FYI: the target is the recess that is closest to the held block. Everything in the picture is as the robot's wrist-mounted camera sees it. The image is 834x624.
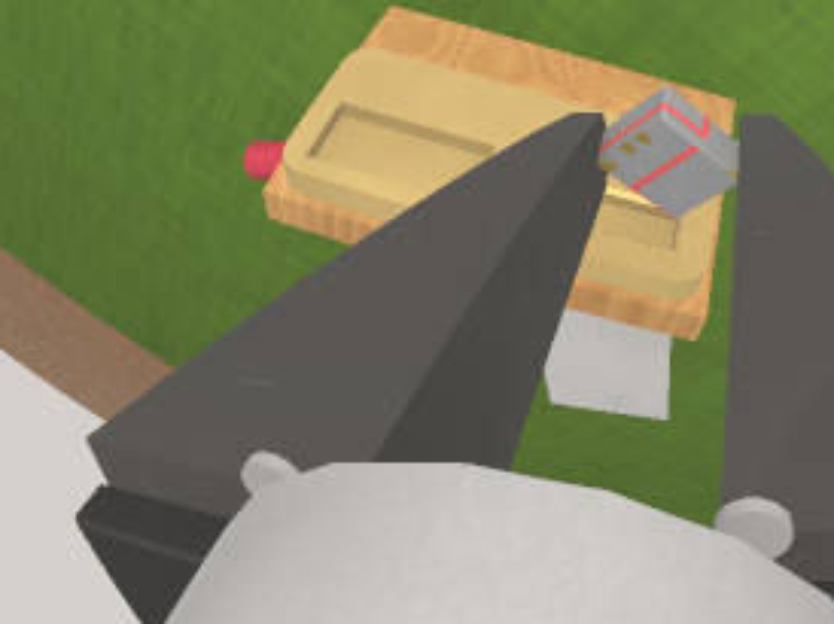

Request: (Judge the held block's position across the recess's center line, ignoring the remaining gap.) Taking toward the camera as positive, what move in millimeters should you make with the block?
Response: -4.4 mm
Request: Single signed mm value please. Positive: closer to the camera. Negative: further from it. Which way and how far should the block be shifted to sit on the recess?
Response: -4.4
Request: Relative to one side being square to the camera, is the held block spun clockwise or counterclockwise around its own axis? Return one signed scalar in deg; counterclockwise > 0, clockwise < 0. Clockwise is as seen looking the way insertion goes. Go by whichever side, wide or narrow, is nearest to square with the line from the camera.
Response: +33
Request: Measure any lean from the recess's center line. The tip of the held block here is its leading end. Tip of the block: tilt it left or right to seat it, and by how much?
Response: Right by 31°
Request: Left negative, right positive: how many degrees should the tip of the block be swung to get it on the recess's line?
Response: 31°
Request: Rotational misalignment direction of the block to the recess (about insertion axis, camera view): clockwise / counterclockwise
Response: counterclockwise
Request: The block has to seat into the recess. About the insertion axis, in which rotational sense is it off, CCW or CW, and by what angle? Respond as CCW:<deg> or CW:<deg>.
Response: CCW:4
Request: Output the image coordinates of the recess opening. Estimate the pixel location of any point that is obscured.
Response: [626, 214]
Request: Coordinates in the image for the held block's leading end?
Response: [637, 176]
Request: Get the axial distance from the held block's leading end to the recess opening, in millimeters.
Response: 17.8
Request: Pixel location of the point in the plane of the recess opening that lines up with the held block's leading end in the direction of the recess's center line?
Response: [622, 228]
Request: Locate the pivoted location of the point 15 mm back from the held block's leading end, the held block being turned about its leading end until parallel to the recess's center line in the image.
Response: [652, 126]
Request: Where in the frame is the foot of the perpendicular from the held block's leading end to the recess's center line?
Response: [641, 163]
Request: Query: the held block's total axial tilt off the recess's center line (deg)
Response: 31
